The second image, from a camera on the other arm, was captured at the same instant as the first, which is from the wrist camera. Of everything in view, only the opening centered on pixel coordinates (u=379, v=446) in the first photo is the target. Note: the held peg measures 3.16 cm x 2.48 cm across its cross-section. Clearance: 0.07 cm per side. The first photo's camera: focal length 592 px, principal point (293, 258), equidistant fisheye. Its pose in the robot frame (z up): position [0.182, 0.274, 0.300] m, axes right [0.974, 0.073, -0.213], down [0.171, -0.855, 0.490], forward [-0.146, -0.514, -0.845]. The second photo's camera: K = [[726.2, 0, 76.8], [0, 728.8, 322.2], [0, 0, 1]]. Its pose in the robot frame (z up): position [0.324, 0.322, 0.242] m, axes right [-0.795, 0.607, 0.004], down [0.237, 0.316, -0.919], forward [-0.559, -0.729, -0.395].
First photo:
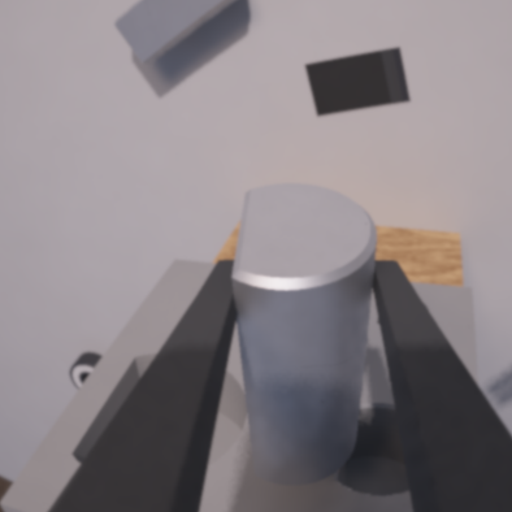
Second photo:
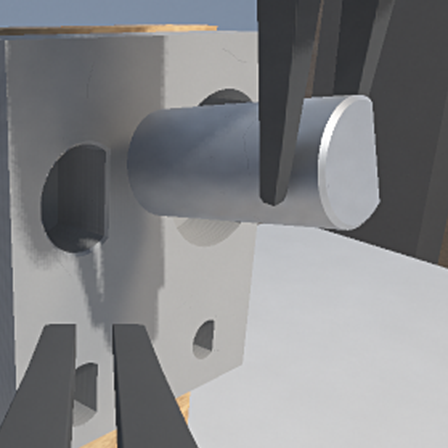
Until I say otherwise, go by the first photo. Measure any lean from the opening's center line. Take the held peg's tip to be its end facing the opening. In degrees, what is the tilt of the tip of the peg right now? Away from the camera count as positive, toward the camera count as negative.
+9°
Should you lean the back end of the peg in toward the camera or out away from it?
away
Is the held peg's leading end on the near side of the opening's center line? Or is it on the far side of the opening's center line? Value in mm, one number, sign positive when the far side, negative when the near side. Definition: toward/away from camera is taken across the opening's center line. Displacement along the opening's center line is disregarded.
-7.2
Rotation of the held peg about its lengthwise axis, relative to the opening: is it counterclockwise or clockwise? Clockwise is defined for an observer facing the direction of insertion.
Counterclockwise
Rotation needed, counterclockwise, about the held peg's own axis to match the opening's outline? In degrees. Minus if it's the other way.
-11
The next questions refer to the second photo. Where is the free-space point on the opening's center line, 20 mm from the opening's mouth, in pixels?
(132, 213)
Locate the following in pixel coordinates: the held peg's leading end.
(161, 163)
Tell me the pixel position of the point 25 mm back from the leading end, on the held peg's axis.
(227, 163)
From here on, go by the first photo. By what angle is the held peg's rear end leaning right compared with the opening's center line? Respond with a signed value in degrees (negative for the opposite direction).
1
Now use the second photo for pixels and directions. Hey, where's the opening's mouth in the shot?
(84, 200)
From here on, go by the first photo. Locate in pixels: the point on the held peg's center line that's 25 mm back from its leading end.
(292, 370)
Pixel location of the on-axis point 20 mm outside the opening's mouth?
(385, 393)
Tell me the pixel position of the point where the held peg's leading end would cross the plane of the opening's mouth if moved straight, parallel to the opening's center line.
(294, 462)
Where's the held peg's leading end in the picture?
(293, 434)
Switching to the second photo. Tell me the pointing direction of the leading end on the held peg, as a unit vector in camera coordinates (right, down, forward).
[-0.64, -0.17, 0.75]
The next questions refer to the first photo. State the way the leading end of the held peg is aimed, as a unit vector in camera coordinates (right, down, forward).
[0.01, 0.78, 0.62]
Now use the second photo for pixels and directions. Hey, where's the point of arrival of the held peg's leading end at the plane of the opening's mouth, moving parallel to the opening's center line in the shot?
(134, 158)
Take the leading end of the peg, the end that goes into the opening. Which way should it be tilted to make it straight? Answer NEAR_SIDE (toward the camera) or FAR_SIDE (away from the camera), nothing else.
NEAR_SIDE
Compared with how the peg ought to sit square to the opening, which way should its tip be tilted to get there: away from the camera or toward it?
Toward it
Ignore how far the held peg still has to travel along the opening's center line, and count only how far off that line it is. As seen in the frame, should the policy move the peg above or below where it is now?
Below
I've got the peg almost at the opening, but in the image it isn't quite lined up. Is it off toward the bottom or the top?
top
